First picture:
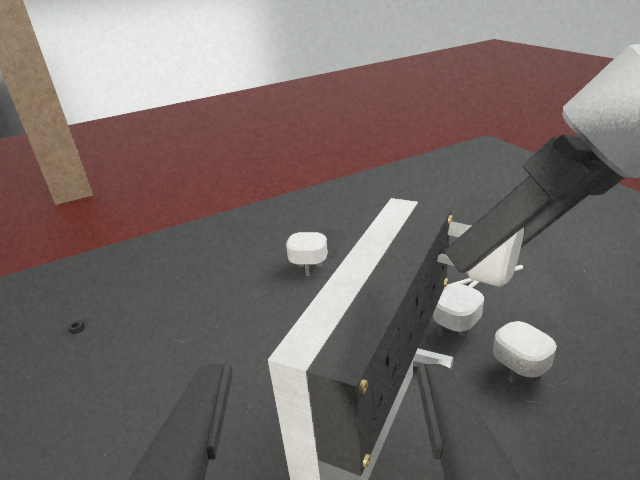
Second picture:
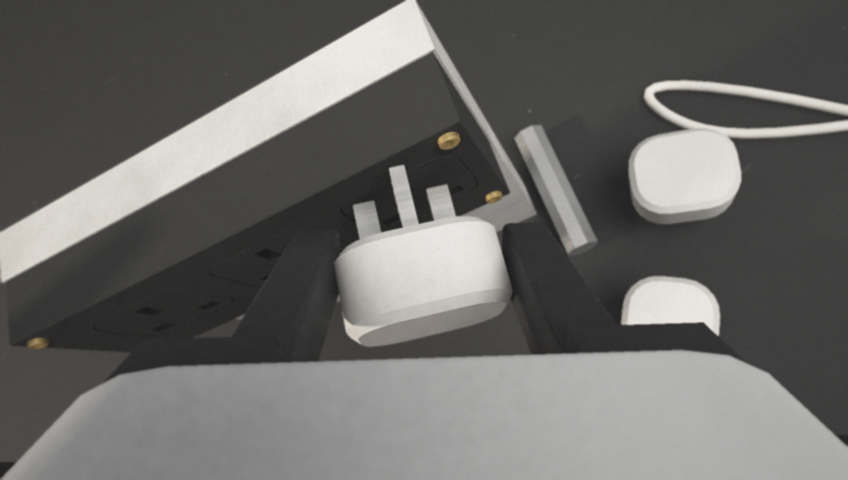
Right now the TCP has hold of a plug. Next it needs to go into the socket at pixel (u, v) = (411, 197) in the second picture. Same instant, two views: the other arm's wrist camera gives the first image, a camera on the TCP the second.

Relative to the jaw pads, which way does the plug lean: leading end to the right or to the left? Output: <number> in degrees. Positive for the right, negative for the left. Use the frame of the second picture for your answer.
-11
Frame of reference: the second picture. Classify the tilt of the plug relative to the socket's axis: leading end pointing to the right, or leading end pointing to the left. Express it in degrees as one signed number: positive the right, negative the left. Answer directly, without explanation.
5
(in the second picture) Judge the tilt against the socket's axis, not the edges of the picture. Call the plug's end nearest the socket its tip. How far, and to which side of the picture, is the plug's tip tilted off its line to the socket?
5° to the right
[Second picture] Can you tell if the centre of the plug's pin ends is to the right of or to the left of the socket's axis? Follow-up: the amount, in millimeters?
left, 2.4 mm
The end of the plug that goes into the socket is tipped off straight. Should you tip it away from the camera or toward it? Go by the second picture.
away
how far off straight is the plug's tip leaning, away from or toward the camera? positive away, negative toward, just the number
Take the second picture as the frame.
-2°
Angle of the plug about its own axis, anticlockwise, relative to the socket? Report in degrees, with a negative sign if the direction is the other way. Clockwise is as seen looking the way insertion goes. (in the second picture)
-20
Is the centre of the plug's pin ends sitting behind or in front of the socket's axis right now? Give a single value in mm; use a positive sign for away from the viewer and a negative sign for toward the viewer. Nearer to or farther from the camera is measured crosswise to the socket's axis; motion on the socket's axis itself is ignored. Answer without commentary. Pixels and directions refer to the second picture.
-19.4
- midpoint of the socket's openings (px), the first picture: (439, 266)
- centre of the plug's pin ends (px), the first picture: (446, 239)
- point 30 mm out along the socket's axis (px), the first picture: (486, 275)
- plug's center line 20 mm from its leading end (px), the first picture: (478, 246)
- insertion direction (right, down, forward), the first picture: [-0.90, -0.18, 0.40]
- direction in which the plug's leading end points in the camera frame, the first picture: [-0.86, -0.23, 0.46]
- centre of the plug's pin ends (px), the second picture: (398, 182)
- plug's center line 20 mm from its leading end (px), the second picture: (414, 249)
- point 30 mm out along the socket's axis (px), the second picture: (442, 284)
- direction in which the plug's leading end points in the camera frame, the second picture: [-0.23, -0.92, 0.31]
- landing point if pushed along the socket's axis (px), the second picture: (395, 172)
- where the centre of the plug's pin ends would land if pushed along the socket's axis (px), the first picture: (441, 238)
